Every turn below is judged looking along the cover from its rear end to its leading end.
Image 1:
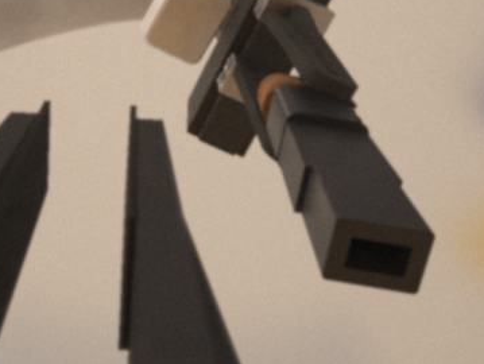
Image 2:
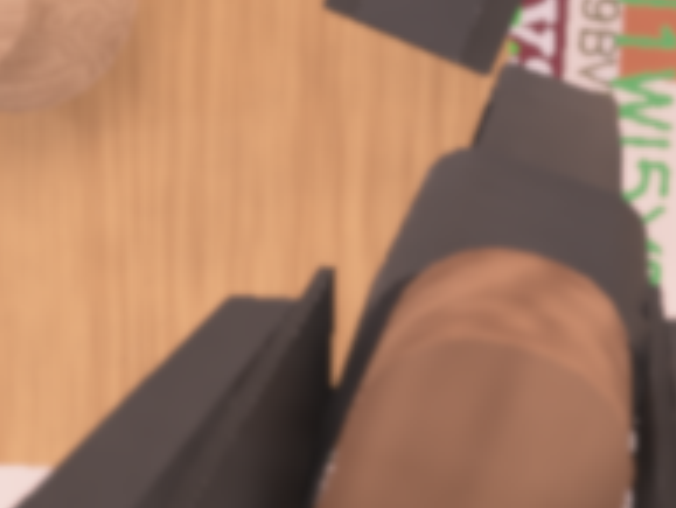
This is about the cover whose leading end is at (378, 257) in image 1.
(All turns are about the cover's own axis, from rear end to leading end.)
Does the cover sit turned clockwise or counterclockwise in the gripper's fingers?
Clockwise
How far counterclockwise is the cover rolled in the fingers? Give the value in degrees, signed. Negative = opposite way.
-17
